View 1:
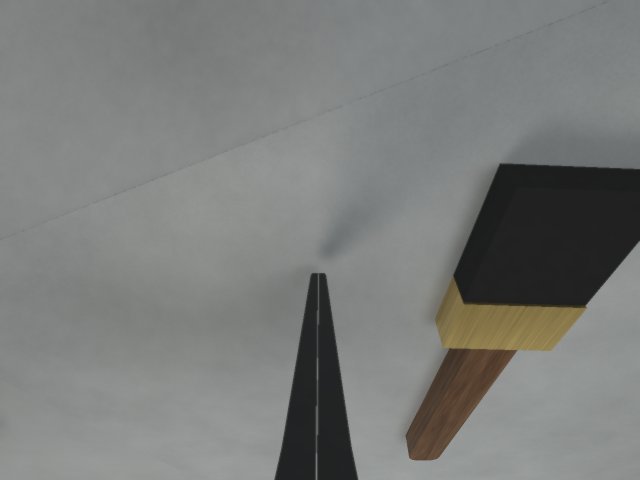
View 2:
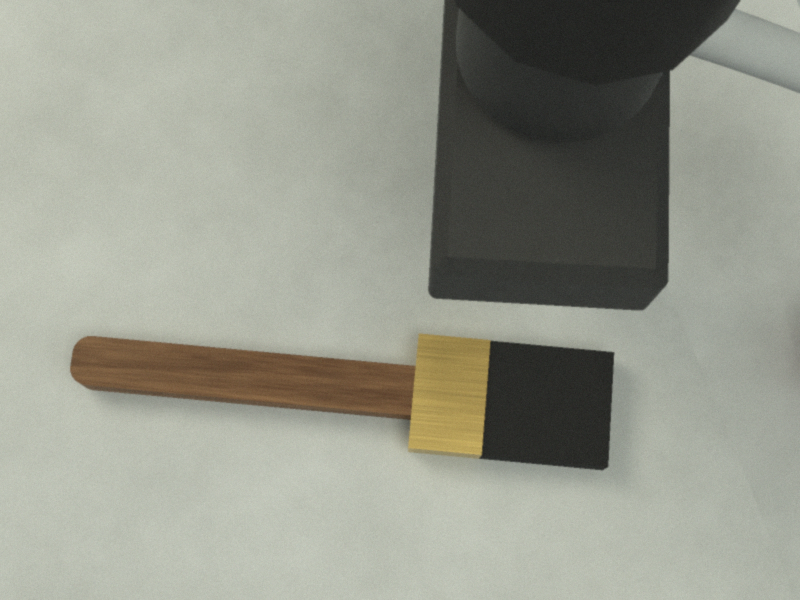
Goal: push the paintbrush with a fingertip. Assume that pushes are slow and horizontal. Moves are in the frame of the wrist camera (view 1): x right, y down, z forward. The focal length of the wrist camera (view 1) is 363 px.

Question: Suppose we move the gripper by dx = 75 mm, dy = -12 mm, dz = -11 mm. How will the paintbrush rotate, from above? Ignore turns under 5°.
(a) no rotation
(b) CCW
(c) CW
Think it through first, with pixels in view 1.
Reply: The push goes from (318, 276) to (564, 240).
In view 1, it goes mostly right.
The center of mass is at (484, 344).
The push's line passes above the center of mass.
Pushing right, above the center of mass, turns it clockwise.
Answer: c
